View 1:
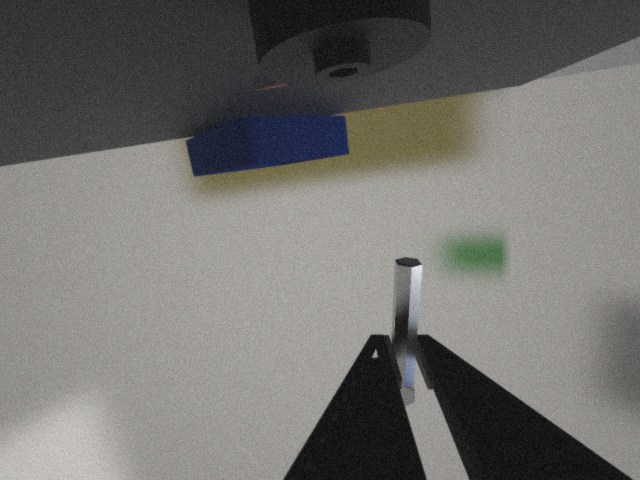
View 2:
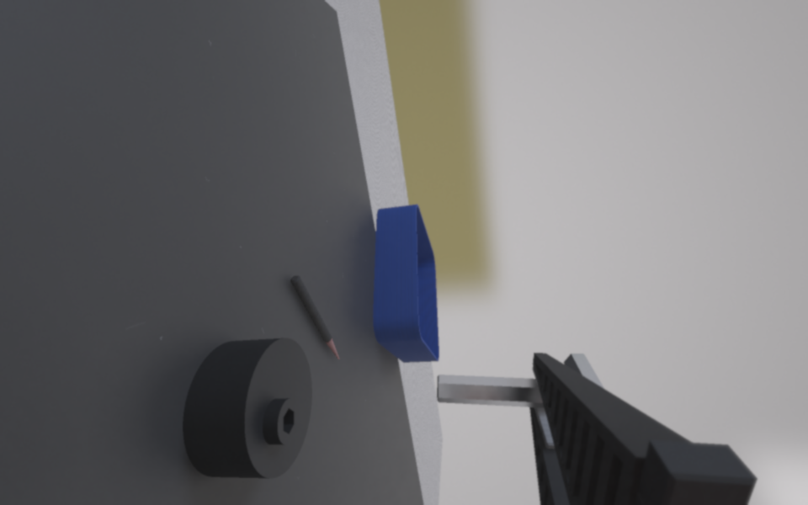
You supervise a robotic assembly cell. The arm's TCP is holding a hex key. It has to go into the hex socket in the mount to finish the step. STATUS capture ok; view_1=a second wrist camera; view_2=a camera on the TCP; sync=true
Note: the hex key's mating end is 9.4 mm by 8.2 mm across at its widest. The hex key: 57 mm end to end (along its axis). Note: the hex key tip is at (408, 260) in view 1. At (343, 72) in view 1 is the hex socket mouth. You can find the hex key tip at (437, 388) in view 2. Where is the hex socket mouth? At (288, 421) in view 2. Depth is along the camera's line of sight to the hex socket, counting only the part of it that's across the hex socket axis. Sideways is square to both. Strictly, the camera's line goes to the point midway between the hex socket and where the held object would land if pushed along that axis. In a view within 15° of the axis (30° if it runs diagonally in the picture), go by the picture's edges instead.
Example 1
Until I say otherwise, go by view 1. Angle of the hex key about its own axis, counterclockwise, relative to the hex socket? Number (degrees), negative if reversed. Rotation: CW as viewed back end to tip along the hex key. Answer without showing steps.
-2

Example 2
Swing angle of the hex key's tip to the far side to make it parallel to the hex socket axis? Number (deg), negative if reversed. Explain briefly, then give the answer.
If it were straight, the hex key would be seen about 109° from end-on
It's seen about 110° from end-on
Its back end leans 110 - 109 = 1° to the far side, so its tip points to the near side
Answer: 1

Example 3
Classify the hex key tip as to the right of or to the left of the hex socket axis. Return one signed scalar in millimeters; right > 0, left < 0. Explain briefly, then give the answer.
Tip at (408, 260), hex socket at (343, 72)
Gap along the axis ≈ 61.6 mm
Pushed straight in, it lands at (393, 63)
Its miss has a component of 51.6 px right
Scale that way ≈ 3.45 px/mm
Offset = 51.6 / 3.45 = 15.0 mm
Answer: 15.0
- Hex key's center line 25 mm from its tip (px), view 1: (404, 325)
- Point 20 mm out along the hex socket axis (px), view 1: (350, 141)
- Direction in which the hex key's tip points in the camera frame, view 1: [-0.03, -0.96, -0.28]
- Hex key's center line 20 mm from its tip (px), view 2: (495, 391)
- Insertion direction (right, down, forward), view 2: [-0.98, 0.09, 0.19]
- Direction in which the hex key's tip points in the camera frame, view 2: [-0.99, 0.00, 0.12]
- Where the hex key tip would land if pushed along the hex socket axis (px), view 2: (278, 392)

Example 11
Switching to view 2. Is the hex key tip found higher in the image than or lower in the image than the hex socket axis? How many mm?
10.4 mm higher

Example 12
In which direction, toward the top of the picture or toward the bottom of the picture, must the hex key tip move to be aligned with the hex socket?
Down
